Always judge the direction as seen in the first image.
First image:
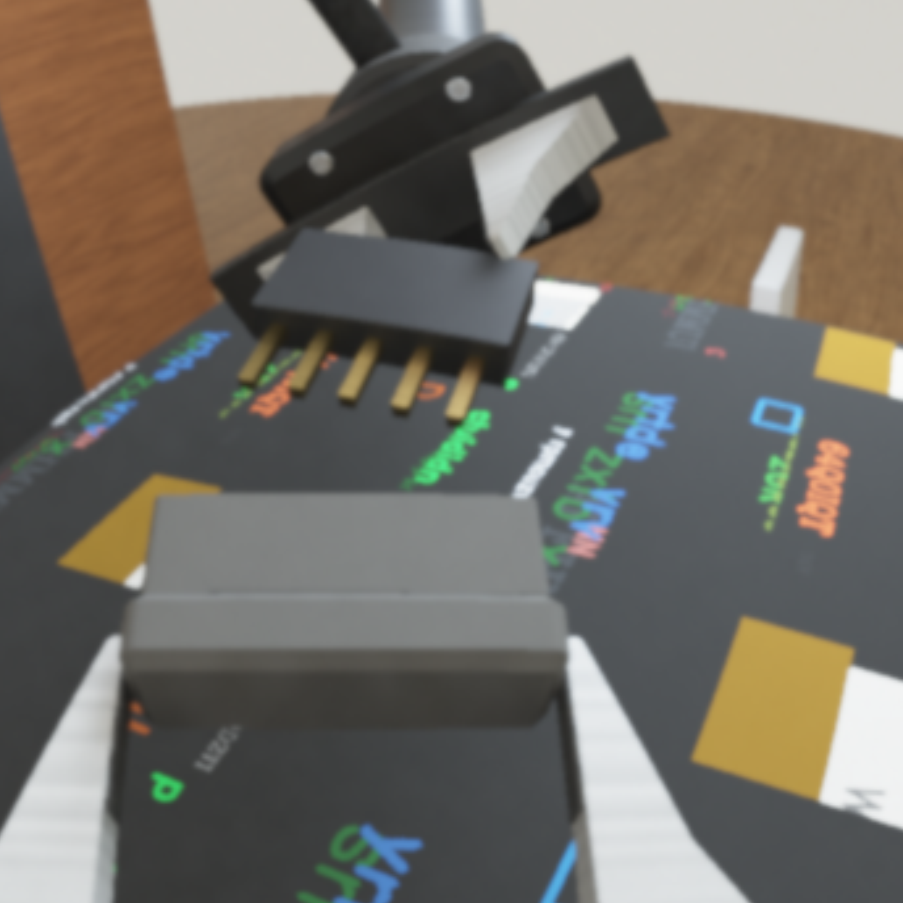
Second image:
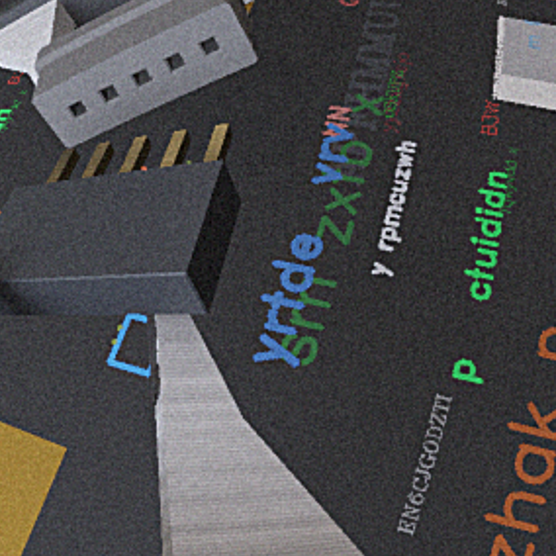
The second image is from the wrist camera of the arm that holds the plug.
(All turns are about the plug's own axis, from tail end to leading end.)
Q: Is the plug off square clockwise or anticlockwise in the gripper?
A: clockwise

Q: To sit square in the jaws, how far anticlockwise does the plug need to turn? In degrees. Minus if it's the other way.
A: 30

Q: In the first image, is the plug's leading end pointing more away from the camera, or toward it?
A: toward
